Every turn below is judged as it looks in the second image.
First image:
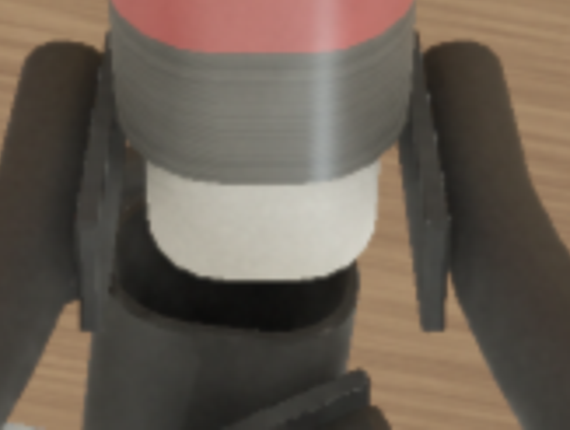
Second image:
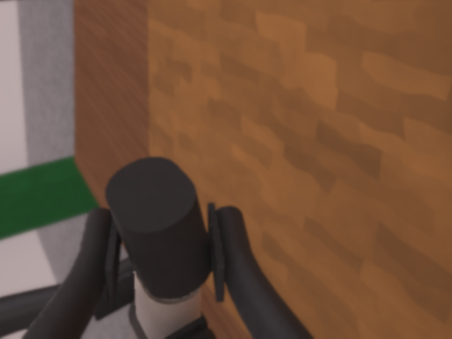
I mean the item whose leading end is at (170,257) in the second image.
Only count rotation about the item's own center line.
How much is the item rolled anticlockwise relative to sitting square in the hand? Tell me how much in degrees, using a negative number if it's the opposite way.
+29
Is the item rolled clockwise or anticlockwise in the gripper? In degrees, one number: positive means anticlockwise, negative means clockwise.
+29
